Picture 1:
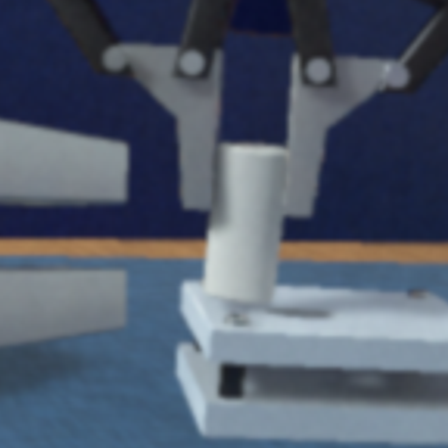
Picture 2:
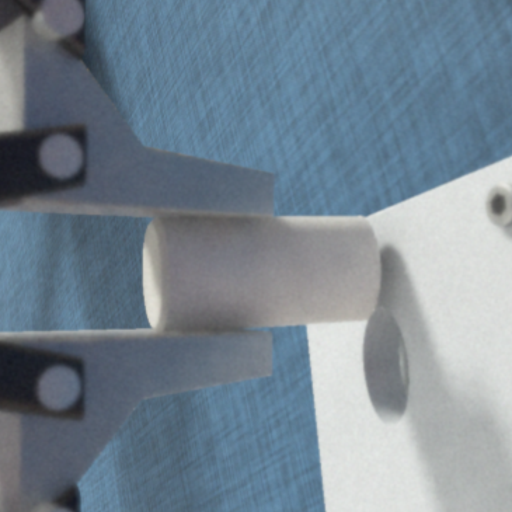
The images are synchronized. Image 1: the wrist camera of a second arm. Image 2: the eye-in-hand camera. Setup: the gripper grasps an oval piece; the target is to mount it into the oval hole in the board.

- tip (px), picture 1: [238, 298]
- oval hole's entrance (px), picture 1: [303, 313]
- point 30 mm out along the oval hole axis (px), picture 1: [316, 166]
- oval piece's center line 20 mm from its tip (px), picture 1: [248, 201]
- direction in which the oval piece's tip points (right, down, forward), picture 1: [-0.09, 0.98, 0.20]
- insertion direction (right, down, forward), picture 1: [-0.07, 0.99, 0.13]
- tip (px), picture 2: [367, 268]
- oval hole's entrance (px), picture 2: [385, 366]
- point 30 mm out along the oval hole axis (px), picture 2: [186, 379]
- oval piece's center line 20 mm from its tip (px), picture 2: [234, 272]
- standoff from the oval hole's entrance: 2 mm
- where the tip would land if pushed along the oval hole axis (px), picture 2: [380, 268]
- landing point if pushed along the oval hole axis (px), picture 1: [237, 308]

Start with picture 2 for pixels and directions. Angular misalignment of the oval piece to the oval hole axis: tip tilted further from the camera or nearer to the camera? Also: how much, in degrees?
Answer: 4° nearer

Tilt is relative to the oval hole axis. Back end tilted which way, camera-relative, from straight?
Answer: Away from the camera.

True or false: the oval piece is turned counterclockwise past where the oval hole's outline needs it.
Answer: False

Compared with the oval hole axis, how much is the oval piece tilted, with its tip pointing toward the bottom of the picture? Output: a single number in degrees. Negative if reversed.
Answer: -1

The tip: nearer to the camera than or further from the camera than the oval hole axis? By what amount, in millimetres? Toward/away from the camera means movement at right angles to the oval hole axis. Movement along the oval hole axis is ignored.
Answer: 0 mm

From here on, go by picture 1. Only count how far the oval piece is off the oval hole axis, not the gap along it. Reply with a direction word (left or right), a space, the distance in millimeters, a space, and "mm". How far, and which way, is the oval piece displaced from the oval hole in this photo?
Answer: left 14 mm
